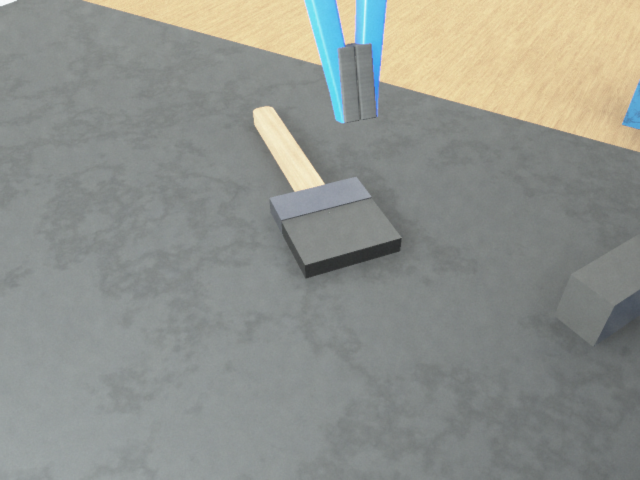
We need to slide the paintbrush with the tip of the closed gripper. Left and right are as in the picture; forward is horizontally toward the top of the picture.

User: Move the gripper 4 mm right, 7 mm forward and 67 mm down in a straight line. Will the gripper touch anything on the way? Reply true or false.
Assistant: false
